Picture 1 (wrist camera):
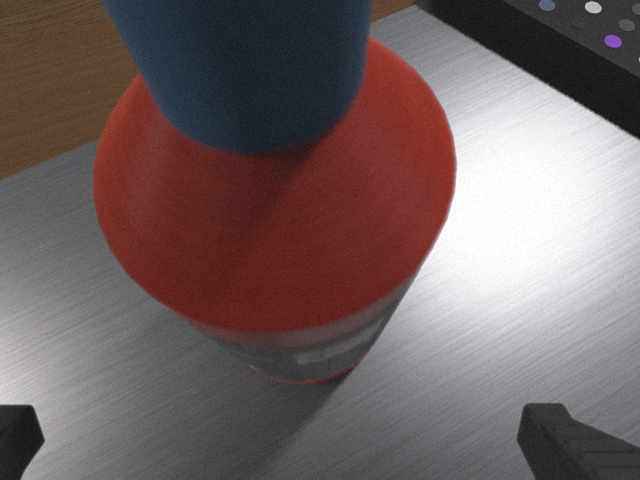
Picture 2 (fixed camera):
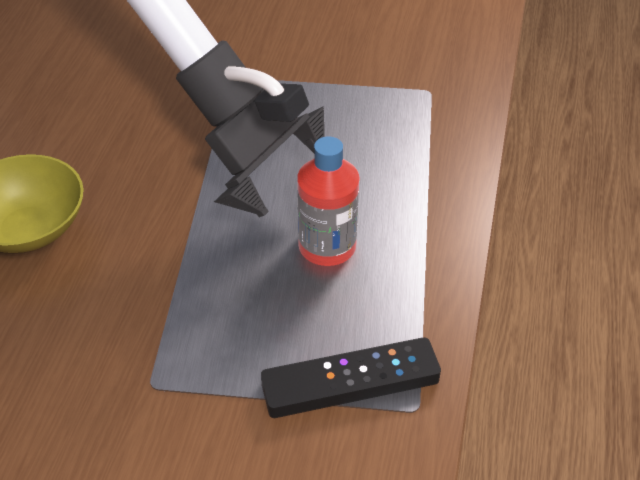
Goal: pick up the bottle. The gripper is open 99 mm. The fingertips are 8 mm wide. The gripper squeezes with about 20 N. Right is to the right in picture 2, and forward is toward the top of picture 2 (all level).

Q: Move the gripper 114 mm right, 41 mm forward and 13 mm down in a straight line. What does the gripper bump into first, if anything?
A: The bottle
